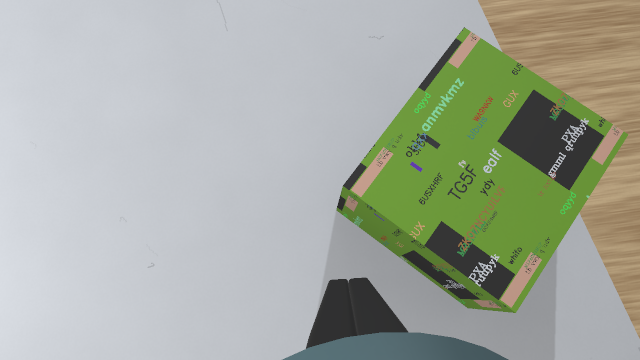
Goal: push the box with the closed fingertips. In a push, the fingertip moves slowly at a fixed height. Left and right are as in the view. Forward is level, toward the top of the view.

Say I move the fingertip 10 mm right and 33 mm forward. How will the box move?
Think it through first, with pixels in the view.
The push goes from (348, 289) to (379, 178).
In the view, it goes mostly up.
The center of mass is at (466, 176). Projected to the push's height, it's at (482, 164).
The push's line passes left of the center of mass.
Pushing up, left of the center of mass, turns it clockwise.
Answer: It slides, and turns clockwise by about 15° (seen from above).

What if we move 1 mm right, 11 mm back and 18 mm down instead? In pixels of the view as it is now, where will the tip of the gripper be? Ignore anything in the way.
(347, 325)

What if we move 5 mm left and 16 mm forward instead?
(329, 234)
